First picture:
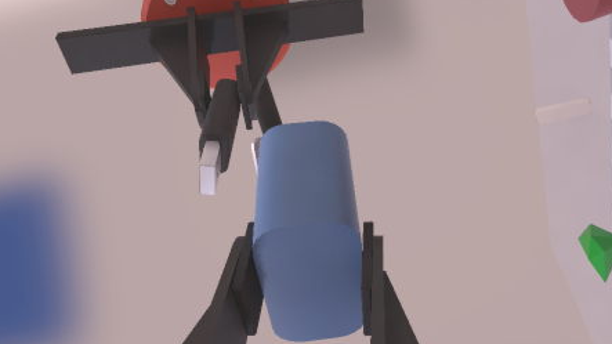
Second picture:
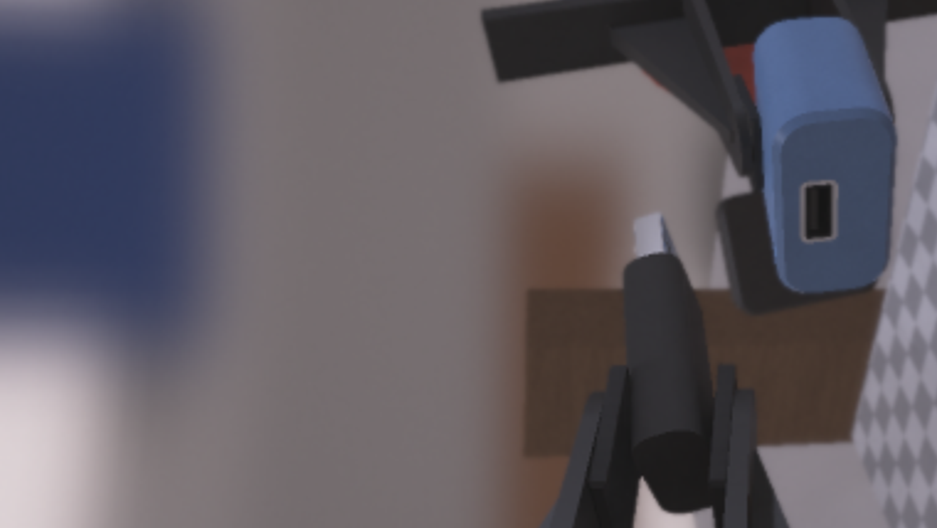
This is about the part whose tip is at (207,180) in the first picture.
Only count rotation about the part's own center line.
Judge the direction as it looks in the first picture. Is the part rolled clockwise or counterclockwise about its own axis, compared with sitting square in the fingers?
Clockwise
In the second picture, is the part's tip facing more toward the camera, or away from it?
Away
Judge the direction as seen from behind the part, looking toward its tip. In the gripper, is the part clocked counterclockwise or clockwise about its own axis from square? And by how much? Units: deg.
Counterclockwise, 12°
